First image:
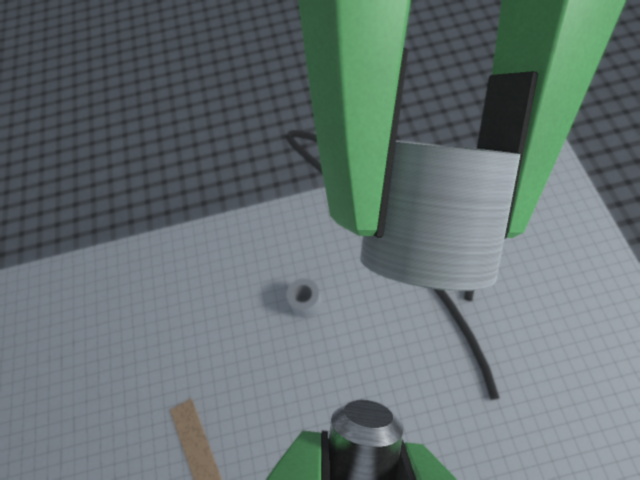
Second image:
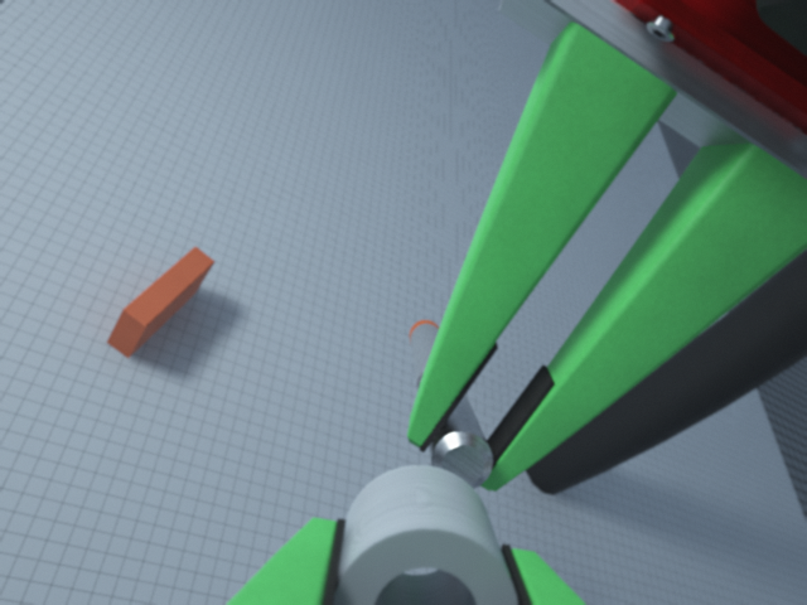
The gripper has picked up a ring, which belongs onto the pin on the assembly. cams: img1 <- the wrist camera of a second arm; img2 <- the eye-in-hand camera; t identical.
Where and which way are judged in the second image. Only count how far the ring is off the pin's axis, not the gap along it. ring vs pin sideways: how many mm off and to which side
10.0 mm, left

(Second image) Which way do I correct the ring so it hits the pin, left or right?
right

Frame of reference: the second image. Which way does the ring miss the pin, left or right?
left
